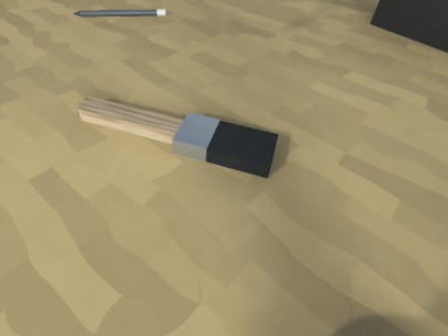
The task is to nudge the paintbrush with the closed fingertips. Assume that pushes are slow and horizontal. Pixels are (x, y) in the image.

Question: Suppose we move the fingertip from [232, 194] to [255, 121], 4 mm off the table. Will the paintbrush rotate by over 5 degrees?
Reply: Yes.
